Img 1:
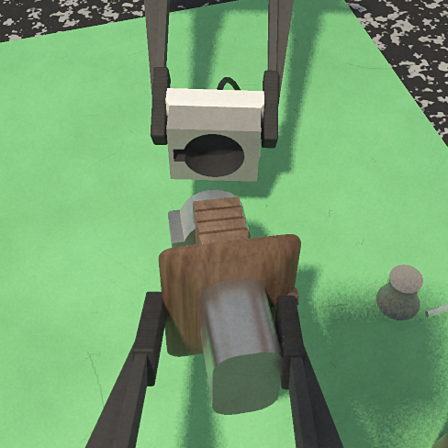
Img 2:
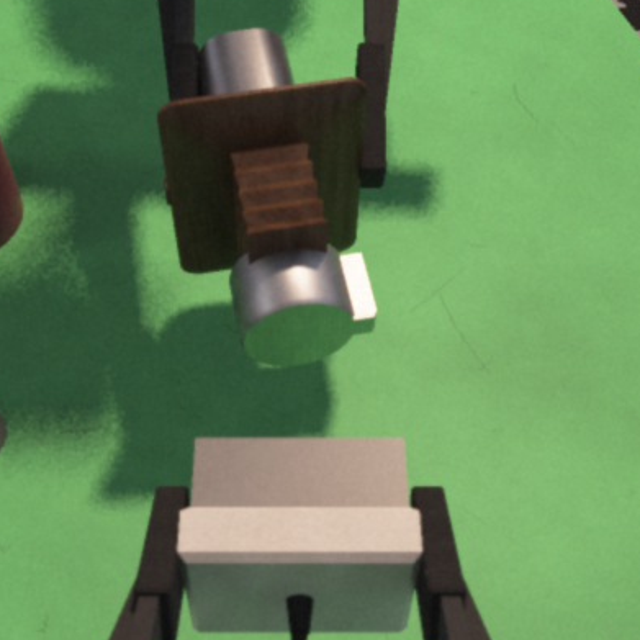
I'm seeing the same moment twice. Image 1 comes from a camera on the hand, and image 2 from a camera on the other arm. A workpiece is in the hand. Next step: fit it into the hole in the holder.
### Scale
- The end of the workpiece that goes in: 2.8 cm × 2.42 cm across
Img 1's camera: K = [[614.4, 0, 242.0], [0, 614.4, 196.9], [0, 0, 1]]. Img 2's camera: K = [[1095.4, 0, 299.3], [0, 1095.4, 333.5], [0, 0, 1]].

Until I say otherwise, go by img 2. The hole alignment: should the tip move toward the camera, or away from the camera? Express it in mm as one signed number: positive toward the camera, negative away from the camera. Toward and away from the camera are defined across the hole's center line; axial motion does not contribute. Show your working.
Img 2: tip at (299, 336), hole at (299, 478)
Img 1: tip at (210, 211), hole at (213, 156)
Let g be the gap along the axis, d the offset away from img 2's camera, and s the offset to the right in img 2
s ≈ 0.0 mm
In img 2 it looks 28.7 mm out along the axis: 0.87 g - 0.49 d = 28.7
In img 1 it looks 20.6 mm out along the axis: 0.72 g + 0.7 d + 0.02 s = 20.6
Solving: g = 31.4 mm, d = -2.9 mm
So: -2.9

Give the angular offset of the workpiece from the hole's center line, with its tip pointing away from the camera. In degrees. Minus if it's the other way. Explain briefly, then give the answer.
Tip at (299, 336)
50 mm back along its center line: (258, 152)
If it were straight, that would be at (299, 162)
The difference has a component of 13.1 px toward the camera
At about 3.2 px/mm, that's 13.1 / 3.2 = 4.1 mm
Its back end leans asin(4.1 / 50) = 5° that way, so its tip points away from the camera
So: 5

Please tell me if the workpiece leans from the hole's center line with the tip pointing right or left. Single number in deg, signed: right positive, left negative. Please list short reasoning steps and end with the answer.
Tip at (299, 336)
50 mm back along its center line: (258, 152)
If it were straight, that would be at (299, 162)
The difference has a component of 40.7 px left
At about 4.38 px/mm, that's 40.7 / 4.38 = 9.3 mm
Its back end leans asin(9.3 / 50) = 11° that way, so its tip points right
So: 11

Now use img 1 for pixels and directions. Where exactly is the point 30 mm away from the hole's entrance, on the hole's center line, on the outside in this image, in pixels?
(210, 213)

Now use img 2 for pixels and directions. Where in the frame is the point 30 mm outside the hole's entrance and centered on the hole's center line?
(299, 349)

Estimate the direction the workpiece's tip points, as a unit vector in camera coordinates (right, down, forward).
[0.19, 0.83, -0.52]

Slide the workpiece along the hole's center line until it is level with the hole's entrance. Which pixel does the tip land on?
(299, 471)

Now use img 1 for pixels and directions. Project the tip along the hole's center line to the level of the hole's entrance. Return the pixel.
(213, 151)
